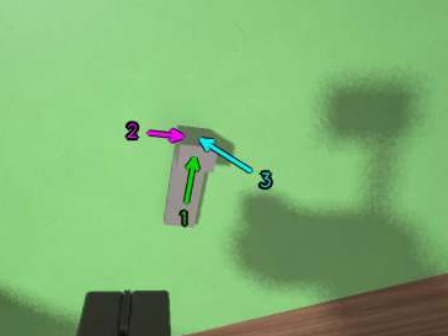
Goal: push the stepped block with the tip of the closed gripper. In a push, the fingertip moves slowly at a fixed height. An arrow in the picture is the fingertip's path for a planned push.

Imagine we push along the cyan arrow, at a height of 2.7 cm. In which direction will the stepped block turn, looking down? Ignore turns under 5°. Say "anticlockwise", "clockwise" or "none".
anticlockwise
